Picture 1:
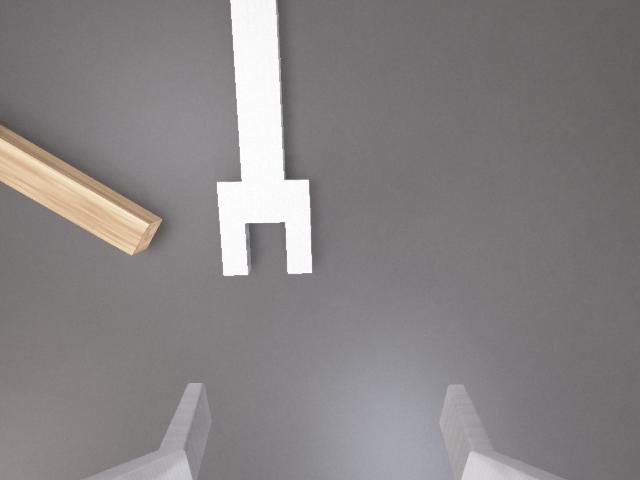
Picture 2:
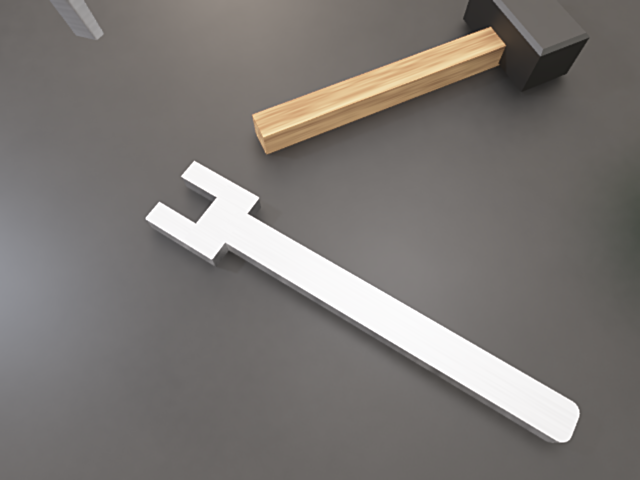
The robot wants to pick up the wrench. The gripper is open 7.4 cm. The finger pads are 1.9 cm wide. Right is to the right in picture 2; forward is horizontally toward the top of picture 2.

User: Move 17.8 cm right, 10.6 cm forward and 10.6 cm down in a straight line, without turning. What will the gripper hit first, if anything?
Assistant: Nothing
